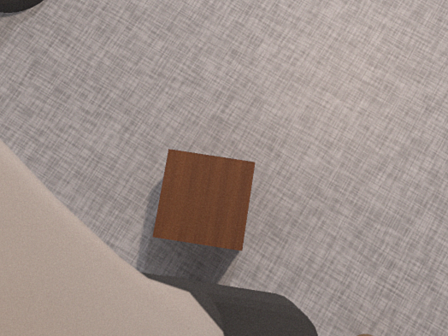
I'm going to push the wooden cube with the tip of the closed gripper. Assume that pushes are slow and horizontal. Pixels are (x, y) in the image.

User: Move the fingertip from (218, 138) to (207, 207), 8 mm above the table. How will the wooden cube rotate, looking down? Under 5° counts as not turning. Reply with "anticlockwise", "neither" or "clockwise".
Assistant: neither
